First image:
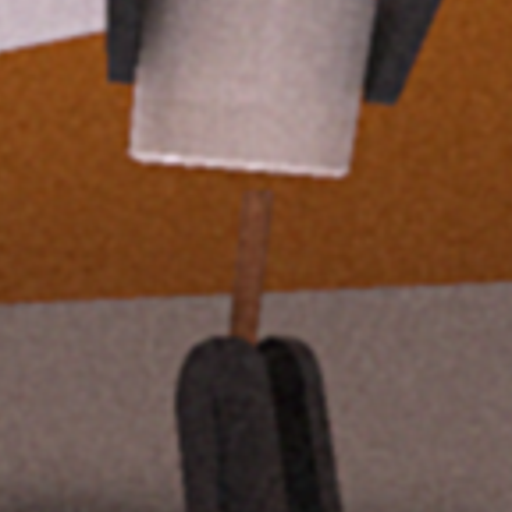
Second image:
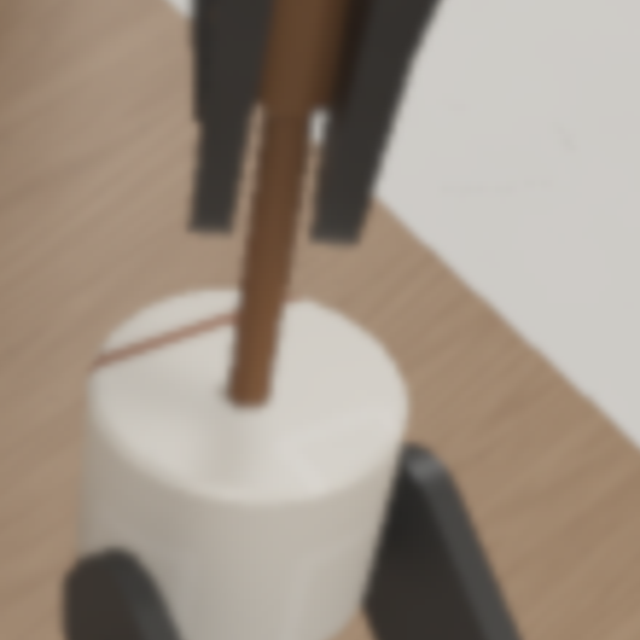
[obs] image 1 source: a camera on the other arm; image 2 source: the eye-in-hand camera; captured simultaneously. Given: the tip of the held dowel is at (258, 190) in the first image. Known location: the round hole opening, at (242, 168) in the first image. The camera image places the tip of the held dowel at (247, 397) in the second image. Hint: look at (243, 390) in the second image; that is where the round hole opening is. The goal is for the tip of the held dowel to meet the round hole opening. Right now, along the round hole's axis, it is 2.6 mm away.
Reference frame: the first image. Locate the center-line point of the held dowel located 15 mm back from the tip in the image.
(245, 310)
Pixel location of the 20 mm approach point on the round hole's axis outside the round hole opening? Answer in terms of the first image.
(222, 323)
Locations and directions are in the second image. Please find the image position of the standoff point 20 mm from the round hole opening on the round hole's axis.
(278, 172)
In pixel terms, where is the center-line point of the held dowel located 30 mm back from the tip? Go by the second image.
(299, 46)
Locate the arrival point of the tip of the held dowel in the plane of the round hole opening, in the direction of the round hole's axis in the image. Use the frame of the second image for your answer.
(243, 422)
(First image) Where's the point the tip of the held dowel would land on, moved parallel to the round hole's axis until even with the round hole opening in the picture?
(261, 169)
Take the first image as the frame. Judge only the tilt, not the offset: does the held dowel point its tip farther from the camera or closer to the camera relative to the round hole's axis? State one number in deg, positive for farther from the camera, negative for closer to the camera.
0
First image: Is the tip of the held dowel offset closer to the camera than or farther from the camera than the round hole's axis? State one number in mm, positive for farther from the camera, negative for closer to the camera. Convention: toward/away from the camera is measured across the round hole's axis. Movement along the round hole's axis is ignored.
-3.7
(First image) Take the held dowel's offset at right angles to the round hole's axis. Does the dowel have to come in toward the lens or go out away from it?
out
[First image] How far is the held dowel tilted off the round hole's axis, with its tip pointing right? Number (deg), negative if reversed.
-2
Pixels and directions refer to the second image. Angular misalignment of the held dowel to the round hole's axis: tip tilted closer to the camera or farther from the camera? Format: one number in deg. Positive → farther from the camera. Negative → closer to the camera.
1
